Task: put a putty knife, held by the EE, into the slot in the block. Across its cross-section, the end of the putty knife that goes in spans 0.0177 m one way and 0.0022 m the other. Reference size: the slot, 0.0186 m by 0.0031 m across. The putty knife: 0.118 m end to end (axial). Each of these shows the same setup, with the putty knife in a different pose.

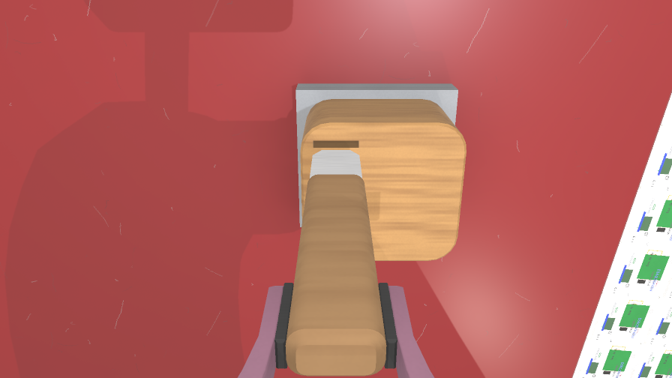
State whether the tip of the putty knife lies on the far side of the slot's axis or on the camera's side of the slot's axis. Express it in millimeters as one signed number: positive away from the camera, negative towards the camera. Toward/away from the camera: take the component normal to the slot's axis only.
0.0
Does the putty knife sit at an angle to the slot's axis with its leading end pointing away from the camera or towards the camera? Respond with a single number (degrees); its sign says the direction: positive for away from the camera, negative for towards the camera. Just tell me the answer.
0
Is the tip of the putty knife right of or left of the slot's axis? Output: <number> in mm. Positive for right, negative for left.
0.0
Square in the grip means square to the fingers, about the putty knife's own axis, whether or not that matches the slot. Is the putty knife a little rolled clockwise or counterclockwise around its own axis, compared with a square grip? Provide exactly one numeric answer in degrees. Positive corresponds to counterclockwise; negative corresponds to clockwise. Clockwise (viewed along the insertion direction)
0
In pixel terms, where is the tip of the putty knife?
x=336, y=151
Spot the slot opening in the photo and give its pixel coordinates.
x=336, y=144

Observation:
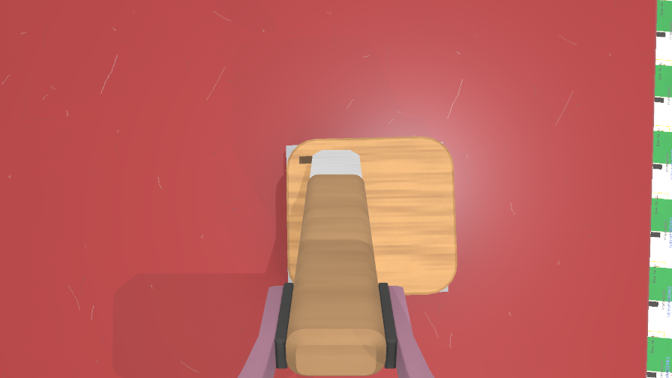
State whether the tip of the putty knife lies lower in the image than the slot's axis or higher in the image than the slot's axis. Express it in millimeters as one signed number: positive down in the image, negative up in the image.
-2.2
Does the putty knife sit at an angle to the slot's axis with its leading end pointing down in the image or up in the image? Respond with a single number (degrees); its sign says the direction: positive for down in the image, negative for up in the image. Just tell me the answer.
-27
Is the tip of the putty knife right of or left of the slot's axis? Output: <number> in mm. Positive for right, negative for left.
+5.8
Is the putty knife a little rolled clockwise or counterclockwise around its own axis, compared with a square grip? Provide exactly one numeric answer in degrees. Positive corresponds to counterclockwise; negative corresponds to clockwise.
0
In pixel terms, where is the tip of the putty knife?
x=335, y=151
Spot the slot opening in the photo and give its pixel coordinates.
x=321, y=159

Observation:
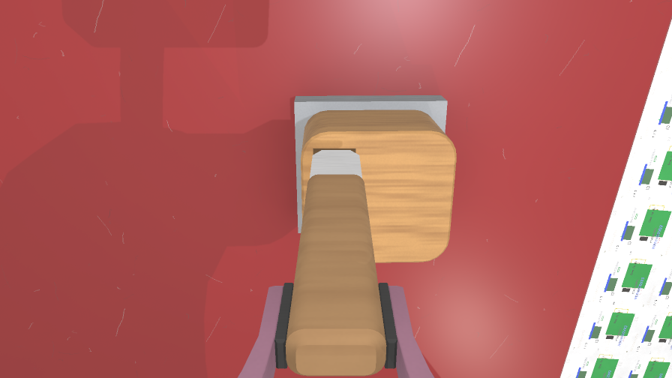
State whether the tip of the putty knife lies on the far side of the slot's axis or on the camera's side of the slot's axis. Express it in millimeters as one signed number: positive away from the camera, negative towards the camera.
-6.5
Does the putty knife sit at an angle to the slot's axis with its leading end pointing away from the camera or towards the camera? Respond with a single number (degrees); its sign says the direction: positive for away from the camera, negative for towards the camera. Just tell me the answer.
-2
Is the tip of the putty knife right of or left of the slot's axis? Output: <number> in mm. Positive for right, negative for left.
+0.7
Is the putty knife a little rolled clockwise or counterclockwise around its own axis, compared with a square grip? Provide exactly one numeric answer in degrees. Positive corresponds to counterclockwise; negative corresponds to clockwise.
0
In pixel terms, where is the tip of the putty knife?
x=335, y=151
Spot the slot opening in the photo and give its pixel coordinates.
x=334, y=151

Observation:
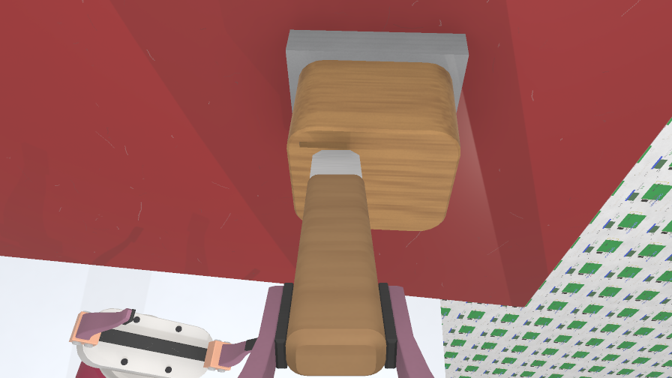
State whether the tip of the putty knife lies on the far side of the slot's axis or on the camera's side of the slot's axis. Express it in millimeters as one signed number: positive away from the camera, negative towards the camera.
+1.7
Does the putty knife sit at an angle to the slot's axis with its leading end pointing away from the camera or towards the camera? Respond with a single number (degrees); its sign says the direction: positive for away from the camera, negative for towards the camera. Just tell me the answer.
+27
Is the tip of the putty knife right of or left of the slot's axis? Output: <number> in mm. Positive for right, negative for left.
+5.3
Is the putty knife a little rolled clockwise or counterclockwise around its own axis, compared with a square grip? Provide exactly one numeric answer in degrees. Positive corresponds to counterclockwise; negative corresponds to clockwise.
0
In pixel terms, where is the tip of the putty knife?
x=335, y=151
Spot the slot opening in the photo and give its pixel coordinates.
x=322, y=145
